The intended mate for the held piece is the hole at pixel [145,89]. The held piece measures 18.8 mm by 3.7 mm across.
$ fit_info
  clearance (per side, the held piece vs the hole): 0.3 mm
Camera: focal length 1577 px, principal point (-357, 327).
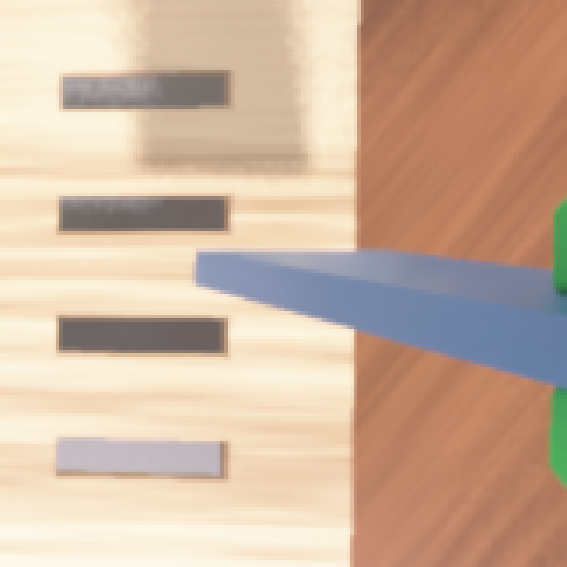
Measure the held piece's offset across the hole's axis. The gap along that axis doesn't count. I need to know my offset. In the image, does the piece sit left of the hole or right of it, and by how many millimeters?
Right of it, 11.2 mm
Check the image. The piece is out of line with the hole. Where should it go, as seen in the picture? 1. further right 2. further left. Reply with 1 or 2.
2
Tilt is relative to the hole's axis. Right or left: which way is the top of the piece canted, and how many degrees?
Right, 4 degrees
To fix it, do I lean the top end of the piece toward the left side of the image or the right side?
Left side
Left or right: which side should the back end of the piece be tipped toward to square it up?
Left
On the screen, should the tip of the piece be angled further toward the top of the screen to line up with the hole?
No
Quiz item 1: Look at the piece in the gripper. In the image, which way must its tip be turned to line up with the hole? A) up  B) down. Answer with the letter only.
B
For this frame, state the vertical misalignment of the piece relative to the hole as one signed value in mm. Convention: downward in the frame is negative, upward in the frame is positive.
-22.2 mm
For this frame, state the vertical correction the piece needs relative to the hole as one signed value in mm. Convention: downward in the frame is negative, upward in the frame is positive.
+22.2 mm
